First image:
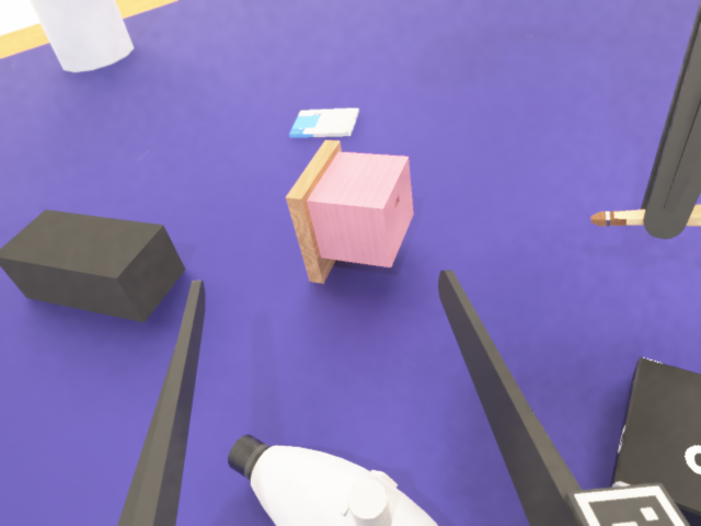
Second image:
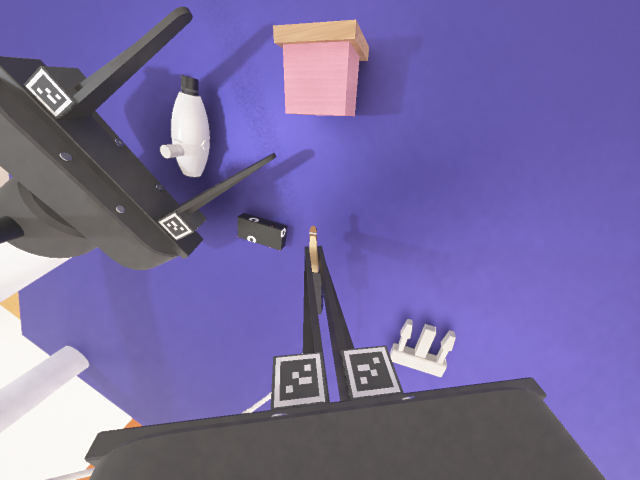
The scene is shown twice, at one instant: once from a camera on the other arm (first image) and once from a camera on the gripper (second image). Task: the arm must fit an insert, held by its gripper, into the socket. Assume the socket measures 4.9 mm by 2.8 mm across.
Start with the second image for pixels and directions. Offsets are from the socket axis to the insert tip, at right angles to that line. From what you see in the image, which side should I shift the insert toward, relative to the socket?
The right

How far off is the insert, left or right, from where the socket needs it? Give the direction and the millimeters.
0.9 mm left

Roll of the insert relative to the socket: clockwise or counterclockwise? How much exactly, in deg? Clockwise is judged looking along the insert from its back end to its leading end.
6 degrees clockwise

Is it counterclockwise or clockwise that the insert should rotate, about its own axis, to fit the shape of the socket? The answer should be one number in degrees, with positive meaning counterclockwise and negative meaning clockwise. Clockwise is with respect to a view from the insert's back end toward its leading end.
6

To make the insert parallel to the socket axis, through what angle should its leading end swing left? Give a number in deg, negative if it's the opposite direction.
-1

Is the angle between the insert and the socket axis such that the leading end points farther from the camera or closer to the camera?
Farther

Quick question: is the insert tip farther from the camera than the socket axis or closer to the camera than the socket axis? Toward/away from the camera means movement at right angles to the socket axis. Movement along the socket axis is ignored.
Closer

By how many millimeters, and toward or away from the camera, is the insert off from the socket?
1.0 mm toward the camera.

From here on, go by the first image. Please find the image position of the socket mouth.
(397, 202)

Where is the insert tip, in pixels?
(590, 219)

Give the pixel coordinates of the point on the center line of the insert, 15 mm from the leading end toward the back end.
(650, 217)

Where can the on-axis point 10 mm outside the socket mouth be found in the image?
(427, 205)

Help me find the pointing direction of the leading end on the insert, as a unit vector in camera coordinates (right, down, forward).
[-0.92, 0.01, 0.39]

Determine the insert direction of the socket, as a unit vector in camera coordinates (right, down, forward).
[-0.93, -0.13, 0.34]

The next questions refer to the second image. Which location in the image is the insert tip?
(313, 225)

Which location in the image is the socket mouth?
(316, 114)

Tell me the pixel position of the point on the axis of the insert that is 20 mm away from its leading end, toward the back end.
(313, 257)

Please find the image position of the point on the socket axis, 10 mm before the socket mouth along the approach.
(315, 137)

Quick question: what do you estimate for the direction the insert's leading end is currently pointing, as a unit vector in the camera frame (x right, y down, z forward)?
[0.00, -0.95, -0.32]

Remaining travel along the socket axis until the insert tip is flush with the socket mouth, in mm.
58.5 mm

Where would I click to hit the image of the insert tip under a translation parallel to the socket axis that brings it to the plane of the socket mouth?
(314, 114)

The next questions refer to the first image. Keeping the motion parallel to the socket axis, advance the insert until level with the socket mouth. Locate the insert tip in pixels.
(396, 200)

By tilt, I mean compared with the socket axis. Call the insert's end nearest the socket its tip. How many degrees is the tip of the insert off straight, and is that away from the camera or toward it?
2°, away from the camera

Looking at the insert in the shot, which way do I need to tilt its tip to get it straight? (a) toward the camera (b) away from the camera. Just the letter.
a
